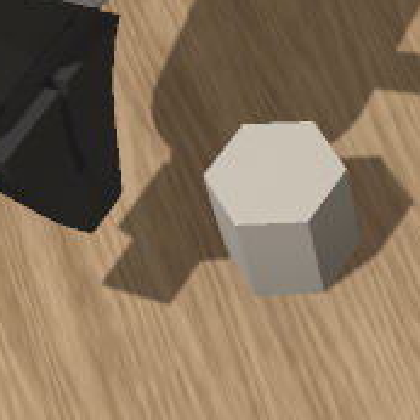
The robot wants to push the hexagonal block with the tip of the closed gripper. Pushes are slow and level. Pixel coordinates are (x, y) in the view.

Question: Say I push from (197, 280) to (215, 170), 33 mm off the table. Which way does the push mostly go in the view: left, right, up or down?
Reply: up

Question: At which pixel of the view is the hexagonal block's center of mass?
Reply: (284, 209)

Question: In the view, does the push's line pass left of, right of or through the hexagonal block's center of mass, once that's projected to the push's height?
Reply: Left of it

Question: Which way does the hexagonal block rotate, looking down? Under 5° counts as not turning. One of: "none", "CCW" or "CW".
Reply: CW
